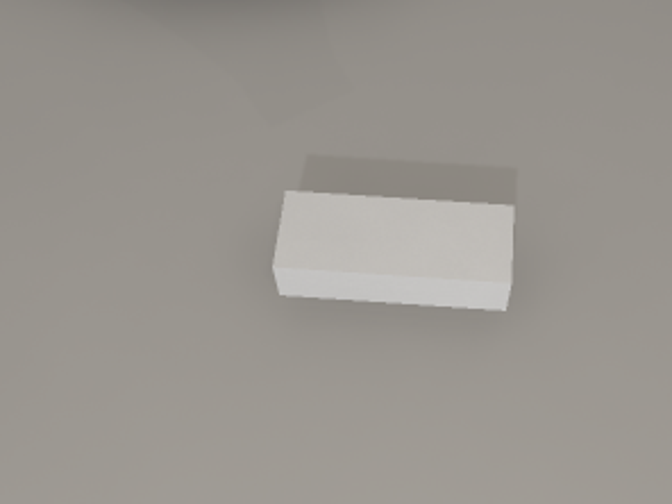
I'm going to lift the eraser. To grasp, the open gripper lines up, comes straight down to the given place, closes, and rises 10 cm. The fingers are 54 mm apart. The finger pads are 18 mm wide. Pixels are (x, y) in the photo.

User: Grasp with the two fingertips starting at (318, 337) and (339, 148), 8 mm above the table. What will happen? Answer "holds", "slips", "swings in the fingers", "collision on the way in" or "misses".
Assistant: holds
